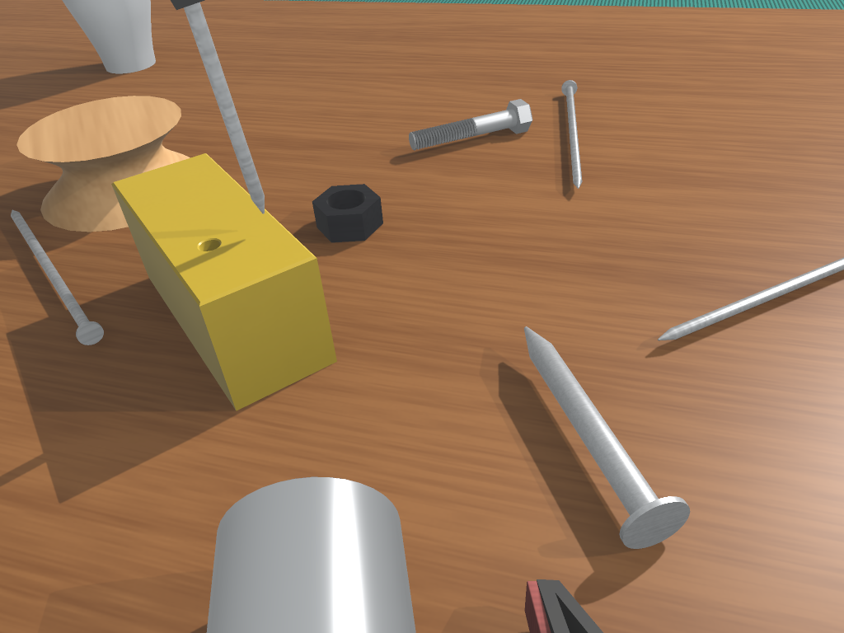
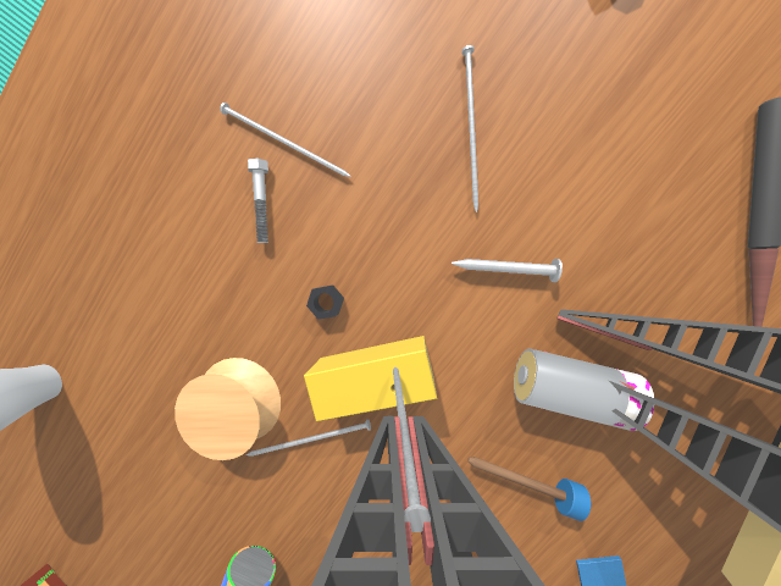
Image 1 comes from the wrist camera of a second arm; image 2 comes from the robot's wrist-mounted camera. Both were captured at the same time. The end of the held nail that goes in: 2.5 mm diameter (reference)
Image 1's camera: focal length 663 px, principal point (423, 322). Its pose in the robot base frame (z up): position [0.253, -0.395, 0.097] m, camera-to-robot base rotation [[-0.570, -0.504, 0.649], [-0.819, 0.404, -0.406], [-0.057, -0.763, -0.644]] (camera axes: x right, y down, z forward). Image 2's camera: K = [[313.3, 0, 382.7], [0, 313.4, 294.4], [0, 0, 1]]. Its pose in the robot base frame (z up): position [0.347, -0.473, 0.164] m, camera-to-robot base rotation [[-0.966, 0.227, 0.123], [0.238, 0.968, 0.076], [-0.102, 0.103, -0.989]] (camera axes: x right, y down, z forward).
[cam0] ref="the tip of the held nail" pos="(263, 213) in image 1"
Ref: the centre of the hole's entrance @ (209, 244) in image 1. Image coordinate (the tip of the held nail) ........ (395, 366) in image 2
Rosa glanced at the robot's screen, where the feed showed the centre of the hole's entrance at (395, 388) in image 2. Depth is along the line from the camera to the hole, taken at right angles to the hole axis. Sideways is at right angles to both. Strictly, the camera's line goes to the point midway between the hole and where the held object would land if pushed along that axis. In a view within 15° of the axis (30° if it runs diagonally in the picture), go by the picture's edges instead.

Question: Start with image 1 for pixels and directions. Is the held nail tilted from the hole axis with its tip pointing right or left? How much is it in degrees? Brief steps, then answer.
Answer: Tip at (263, 213)
30 mm back along its center line: (213, 68)
If it were straight, that would be at (225, 56)
The difference has a component of 14.9 px left
At about 6.21 px/mm, that's 14.9 / 6.21 = 2.4 mm
Its tail end leans asin(2.4 / 30) = 5° that way, so its tip points right
Answer: Right, 5°

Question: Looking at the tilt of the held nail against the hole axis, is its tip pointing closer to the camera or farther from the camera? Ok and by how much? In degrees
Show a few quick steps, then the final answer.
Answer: If it were straight, the held nail would be seen about 61° from end-on
It's seen about 54° from end-on
Its tail end leans 61 - 54 = 7° closer to the camera, so its tip points farther from the camera
Answer: Farther, 7°
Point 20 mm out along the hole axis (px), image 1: (179, 149)
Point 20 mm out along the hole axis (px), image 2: (392, 409)
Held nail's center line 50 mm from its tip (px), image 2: (405, 440)
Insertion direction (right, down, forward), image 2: [0.10, -0.10, 0.99]
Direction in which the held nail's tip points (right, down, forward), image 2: [-0.02, -0.18, 0.98]
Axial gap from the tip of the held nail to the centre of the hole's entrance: 4.0 mm
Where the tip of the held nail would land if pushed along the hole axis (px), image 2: (395, 364)
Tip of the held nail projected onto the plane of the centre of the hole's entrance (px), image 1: (267, 230)

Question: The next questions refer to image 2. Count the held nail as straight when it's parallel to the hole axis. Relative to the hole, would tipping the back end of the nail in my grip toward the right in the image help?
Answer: No

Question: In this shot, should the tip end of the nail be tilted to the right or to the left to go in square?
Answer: It should be tilted to the right.

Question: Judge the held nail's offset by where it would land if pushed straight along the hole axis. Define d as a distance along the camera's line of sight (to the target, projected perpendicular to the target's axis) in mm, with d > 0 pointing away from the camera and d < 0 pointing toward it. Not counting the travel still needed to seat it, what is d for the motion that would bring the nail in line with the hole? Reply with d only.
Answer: 11.4

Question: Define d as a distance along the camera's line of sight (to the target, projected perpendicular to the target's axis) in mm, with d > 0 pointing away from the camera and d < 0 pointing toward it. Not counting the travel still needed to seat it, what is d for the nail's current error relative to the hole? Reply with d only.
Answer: -11.4
